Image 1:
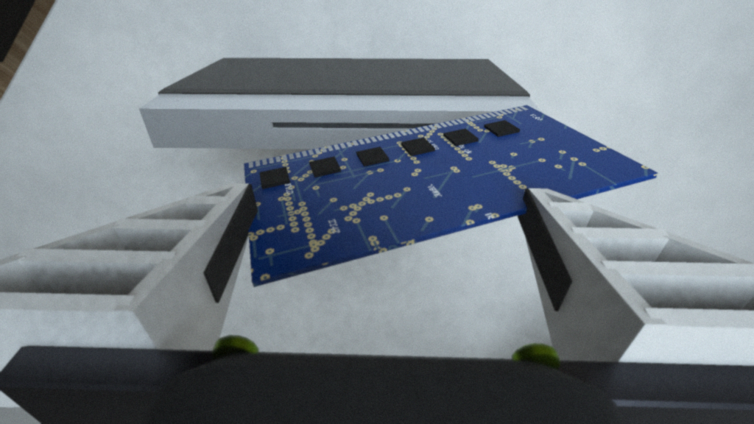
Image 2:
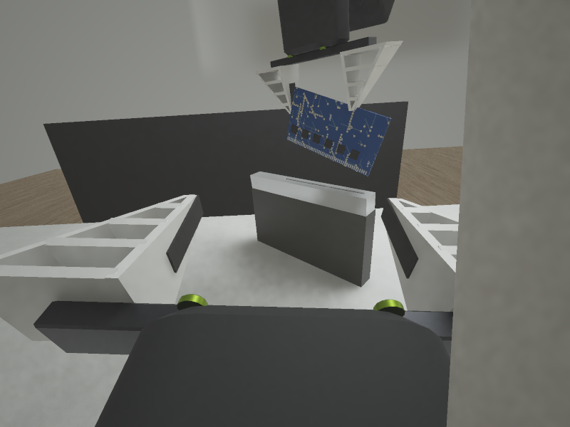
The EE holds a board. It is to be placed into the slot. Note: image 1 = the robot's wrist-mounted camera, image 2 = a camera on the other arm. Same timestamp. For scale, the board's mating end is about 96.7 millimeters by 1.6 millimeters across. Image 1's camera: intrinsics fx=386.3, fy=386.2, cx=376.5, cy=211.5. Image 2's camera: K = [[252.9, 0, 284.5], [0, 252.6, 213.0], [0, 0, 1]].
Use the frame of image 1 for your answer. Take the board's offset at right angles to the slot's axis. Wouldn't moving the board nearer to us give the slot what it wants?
No

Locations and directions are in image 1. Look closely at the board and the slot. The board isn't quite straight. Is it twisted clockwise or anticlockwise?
anticlockwise

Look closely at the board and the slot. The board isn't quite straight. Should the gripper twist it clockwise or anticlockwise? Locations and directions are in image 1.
clockwise

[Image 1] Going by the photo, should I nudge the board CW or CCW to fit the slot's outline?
Nudge it 4° CW.

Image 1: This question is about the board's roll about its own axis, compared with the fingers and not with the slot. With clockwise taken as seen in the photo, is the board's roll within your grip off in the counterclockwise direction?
Yes

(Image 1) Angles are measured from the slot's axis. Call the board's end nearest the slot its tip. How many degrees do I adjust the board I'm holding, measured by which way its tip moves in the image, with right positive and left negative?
19°
